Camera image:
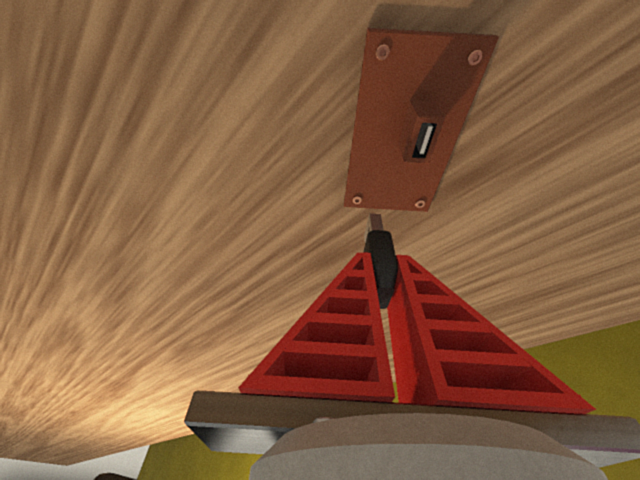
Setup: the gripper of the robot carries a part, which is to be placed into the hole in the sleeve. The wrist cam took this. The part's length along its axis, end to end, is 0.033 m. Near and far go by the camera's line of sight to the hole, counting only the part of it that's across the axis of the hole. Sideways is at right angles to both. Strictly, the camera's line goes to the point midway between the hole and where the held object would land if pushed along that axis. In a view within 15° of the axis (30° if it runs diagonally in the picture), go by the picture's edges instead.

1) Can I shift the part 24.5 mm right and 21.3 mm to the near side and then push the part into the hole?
Yes. It's already straight, so go ahead.
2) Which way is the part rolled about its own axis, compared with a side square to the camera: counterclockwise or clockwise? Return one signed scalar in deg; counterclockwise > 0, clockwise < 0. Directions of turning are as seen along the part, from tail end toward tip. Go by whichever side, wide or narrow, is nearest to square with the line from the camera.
-15.8
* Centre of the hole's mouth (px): (423, 141)
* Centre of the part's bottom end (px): (372, 225)
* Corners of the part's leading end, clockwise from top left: (369, 212), (381, 213), (375, 236), (364, 236)
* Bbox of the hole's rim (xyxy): [411, 122, 437, 158]
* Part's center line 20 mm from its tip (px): (377, 265)
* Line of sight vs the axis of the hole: 30.5 deg
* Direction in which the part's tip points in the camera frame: [0.04, -0.71, 0.70]
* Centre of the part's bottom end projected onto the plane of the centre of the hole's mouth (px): (369, 208)
